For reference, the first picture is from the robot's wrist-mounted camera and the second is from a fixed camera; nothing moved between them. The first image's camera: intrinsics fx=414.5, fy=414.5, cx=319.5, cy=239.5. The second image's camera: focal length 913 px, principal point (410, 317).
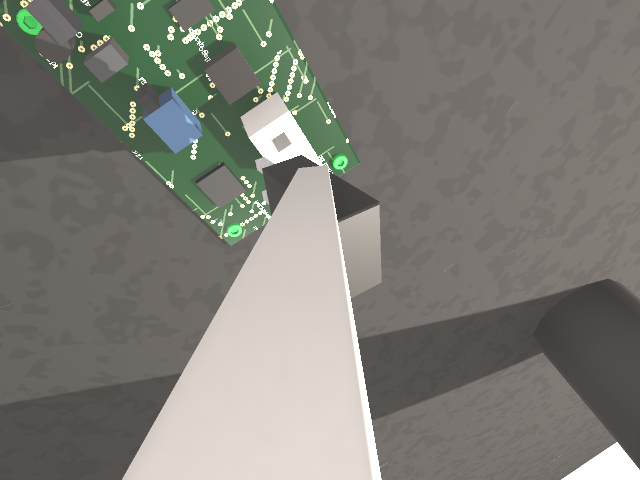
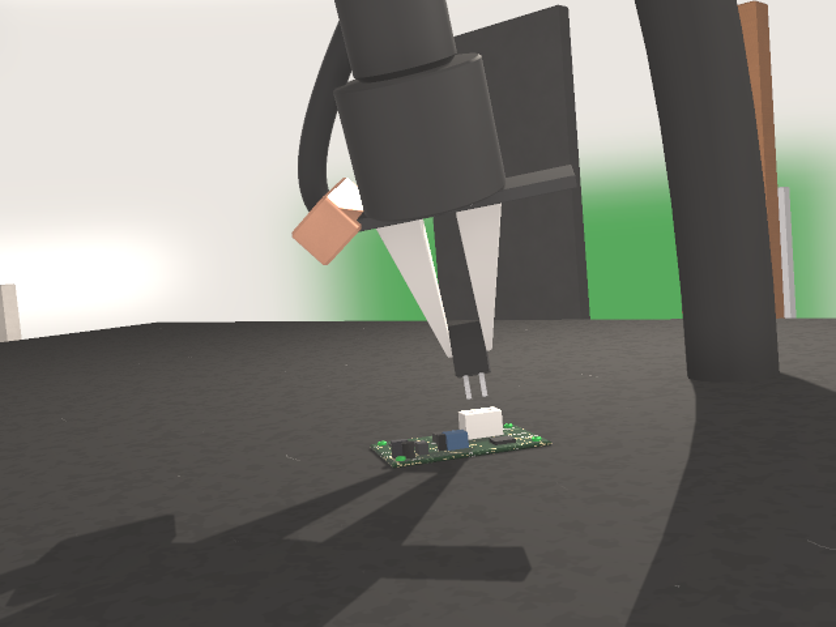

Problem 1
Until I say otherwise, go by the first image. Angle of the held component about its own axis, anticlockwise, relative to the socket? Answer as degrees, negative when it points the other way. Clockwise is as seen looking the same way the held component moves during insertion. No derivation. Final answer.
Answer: -24
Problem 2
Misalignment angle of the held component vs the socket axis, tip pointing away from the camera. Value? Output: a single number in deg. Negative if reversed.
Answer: +3
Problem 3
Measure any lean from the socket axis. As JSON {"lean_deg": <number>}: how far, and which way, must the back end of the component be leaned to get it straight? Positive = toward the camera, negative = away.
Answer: {"lean_deg": -3}
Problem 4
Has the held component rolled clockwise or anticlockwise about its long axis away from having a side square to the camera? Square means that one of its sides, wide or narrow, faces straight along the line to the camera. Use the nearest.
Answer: Clockwise
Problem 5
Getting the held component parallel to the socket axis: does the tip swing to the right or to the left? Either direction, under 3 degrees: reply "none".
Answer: Right
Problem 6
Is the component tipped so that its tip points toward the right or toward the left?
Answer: Its tip points toward the left.
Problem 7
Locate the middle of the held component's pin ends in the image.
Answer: (264, 179)
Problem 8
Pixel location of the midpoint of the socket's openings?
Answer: (289, 155)
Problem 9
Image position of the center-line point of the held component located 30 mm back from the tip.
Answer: (335, 235)
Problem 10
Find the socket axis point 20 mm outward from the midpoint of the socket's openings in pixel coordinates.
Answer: (312, 198)
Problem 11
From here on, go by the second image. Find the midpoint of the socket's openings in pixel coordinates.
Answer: (479, 410)
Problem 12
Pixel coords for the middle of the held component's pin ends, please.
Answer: (477, 397)
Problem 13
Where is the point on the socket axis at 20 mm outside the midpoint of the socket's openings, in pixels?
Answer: (476, 371)
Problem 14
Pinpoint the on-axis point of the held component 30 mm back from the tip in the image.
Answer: (467, 339)
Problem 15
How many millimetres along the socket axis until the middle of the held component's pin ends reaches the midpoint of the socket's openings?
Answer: 8.0 mm
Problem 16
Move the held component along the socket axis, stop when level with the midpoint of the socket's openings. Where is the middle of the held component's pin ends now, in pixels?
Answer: (478, 413)
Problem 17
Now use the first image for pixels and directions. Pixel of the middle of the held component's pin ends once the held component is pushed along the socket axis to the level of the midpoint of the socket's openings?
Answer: (257, 162)
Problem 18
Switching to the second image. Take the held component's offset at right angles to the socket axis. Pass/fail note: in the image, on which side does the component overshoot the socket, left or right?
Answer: Left
